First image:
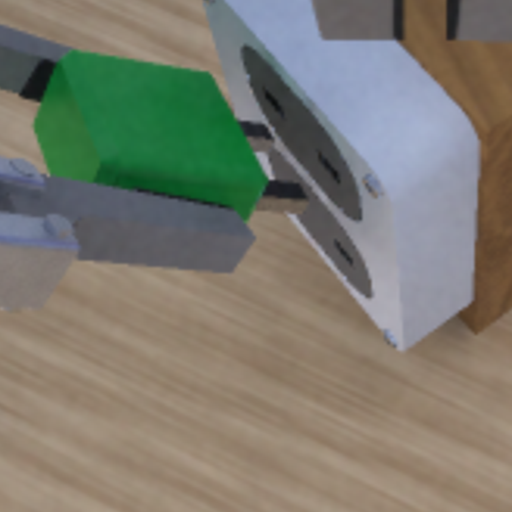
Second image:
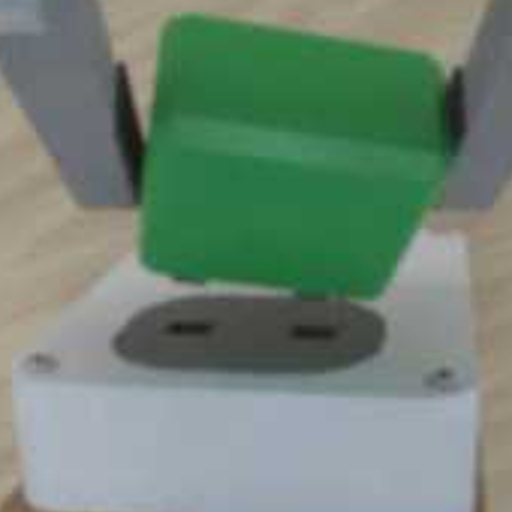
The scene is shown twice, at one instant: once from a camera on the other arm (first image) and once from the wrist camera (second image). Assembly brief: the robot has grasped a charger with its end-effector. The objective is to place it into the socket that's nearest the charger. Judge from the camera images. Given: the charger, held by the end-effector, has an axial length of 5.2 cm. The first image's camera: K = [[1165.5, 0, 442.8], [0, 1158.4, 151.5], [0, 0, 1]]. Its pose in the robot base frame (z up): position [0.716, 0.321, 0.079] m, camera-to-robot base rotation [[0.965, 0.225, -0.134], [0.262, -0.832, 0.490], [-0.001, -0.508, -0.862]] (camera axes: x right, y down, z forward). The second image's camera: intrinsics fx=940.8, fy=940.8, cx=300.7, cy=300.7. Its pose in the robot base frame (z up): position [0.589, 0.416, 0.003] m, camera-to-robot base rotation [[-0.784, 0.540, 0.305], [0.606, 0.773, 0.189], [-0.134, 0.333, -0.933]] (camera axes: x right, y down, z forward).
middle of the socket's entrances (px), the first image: (300, 134)
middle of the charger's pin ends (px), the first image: (285, 167)
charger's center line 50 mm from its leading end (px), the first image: (74, 143)
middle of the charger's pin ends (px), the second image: (249, 283)
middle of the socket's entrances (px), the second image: (251, 329)
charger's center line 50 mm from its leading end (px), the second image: (307, 92)
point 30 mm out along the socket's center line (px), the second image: (244, 158)
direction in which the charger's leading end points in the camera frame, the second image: [-0.20, 0.49, 0.85]
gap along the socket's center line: 6 mm
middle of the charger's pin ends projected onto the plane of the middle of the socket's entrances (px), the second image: (251, 316)
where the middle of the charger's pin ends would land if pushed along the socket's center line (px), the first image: (307, 153)

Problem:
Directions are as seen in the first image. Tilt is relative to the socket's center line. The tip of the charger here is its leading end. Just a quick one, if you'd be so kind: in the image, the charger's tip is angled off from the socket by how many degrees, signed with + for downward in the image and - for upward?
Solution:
+33°

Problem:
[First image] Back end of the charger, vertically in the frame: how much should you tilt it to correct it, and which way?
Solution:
33°, down

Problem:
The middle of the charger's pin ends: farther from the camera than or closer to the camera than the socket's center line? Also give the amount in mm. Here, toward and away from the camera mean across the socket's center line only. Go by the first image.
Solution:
farther, 5 mm

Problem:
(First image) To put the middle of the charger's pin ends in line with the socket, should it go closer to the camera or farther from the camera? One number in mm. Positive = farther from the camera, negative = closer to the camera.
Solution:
-5

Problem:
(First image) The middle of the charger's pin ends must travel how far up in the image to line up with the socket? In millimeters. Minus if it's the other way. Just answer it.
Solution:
4

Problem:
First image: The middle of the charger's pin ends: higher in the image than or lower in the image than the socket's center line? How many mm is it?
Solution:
lower, 4 mm

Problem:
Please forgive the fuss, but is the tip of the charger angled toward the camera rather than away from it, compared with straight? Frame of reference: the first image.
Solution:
No

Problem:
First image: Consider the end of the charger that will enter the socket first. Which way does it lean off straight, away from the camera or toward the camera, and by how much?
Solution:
Away from the camera, 27°

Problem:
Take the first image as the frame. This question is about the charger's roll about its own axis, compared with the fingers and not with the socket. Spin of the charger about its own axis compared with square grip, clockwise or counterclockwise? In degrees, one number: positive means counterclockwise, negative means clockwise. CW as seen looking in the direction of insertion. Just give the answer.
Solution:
-3

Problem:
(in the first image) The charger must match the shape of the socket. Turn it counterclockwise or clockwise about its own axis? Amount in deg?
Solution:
clockwise, 10°

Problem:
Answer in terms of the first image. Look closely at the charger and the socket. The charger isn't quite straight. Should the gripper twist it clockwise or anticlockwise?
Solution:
clockwise

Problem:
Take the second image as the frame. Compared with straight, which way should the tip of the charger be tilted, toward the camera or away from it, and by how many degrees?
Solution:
Toward the camera, 41°
